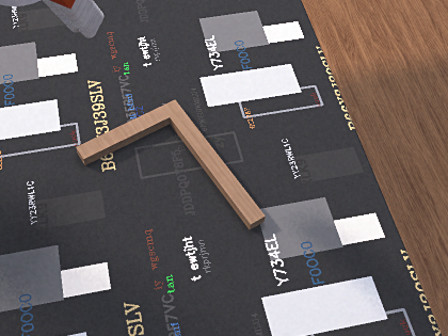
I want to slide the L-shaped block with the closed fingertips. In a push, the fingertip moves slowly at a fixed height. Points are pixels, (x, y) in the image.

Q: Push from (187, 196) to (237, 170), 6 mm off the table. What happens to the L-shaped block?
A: It slides, and turns counterclockwise by about 20° (seen from above).

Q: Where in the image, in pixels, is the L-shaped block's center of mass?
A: (177, 151)

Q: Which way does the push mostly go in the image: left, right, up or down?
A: right
